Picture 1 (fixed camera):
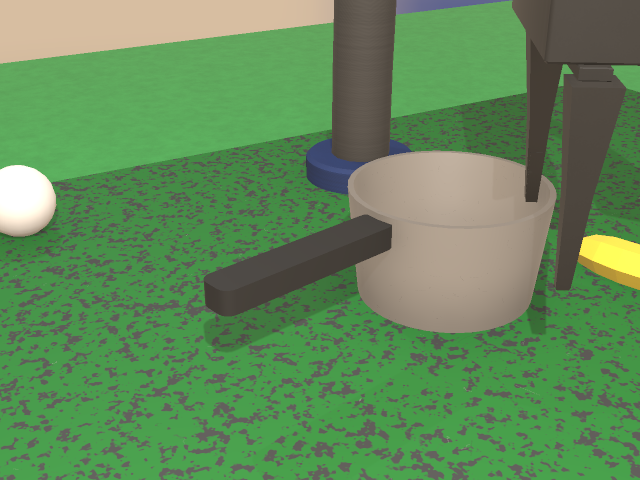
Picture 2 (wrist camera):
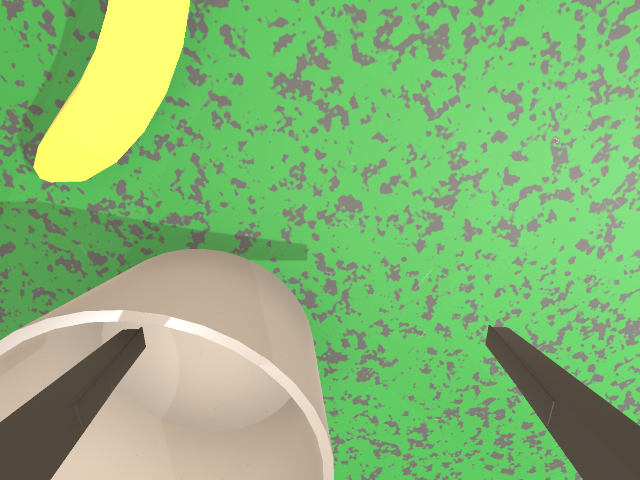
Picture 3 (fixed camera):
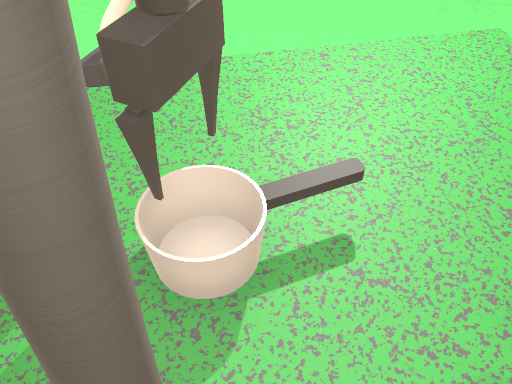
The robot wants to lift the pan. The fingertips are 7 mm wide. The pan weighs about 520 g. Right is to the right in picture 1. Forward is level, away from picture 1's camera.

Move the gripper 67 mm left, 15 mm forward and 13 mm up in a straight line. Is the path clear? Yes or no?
Yes
